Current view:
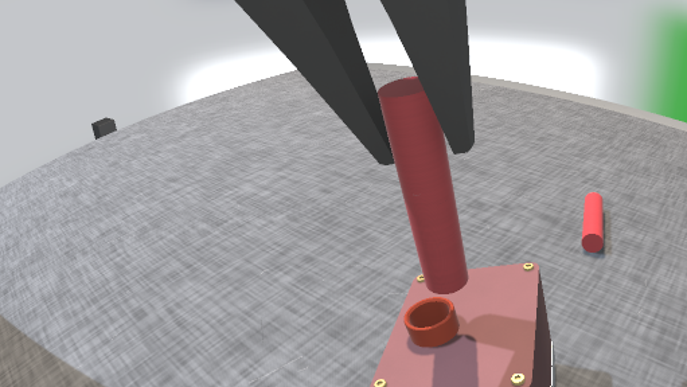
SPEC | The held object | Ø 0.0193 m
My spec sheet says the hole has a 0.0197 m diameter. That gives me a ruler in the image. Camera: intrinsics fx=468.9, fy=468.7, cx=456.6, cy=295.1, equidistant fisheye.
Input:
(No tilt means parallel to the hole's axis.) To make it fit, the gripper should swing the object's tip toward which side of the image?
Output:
Right

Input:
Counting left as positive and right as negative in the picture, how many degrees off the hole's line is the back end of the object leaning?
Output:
-3°

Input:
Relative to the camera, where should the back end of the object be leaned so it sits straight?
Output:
Away from the camera

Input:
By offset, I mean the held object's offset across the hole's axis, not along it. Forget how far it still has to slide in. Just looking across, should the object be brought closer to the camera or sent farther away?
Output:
farther away

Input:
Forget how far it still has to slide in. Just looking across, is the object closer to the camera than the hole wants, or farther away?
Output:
closer

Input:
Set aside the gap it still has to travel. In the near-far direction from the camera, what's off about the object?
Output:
It's too near the camera.

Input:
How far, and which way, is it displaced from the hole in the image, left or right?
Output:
13 mm right
